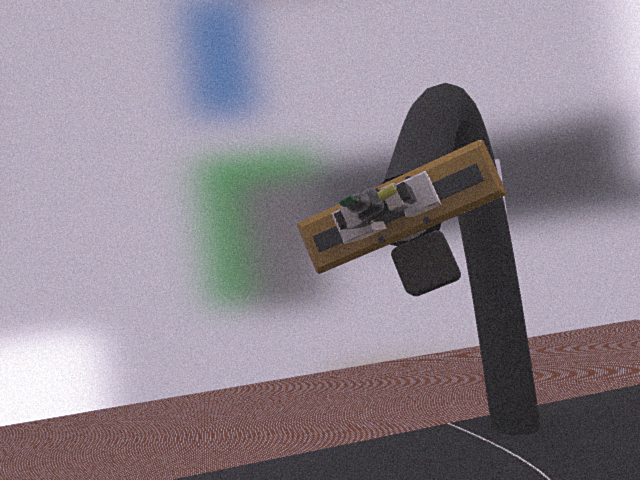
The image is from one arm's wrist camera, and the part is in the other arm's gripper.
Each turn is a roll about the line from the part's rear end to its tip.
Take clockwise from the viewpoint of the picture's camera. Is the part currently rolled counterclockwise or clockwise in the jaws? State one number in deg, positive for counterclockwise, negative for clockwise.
+7

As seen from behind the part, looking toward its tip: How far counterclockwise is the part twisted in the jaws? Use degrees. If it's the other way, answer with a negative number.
-7

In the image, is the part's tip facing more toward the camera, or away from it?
toward
